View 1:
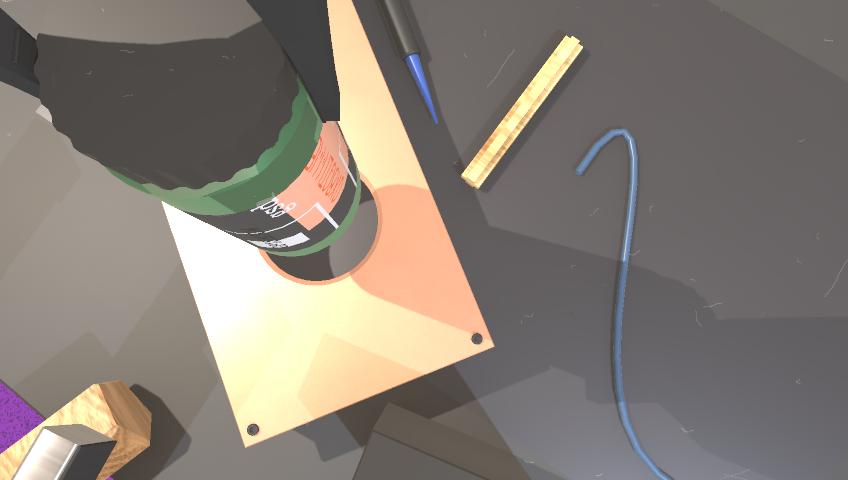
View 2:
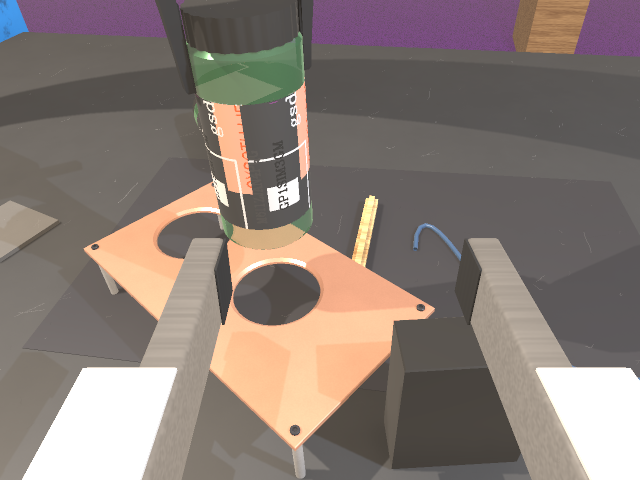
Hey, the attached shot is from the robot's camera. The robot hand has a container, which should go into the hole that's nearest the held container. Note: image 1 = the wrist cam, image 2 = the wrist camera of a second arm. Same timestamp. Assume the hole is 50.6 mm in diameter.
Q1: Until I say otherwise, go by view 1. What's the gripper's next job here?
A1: It's lined up and straight, so guide it straight in.
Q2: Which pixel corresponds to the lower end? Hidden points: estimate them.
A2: (294, 190)
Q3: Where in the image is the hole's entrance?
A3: (317, 220)
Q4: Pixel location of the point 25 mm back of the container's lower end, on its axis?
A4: (276, 171)
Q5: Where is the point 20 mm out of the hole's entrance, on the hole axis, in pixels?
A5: (307, 210)
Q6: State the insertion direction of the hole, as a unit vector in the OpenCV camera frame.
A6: [0.02, 0.15, 0.99]
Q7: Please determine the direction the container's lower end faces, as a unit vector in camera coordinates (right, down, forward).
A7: [0.03, 0.15, 0.99]
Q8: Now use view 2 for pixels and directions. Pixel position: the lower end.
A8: (268, 222)
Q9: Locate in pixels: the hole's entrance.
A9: (276, 289)
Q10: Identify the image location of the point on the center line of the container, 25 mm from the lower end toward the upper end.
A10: (263, 182)
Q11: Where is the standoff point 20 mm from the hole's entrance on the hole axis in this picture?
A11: (273, 264)
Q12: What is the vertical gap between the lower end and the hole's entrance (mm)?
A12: 47.2
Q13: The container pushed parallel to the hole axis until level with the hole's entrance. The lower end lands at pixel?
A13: (276, 287)
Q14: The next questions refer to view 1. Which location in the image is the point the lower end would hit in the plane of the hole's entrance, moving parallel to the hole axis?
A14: (319, 216)
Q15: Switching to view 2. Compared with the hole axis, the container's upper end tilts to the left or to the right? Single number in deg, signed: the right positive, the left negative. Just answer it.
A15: 0
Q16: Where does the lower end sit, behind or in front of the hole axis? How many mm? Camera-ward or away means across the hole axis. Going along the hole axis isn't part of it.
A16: 1.8 mm behind
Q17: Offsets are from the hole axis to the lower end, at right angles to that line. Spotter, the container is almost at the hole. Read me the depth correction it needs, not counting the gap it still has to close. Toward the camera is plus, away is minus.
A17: +1.8 mm
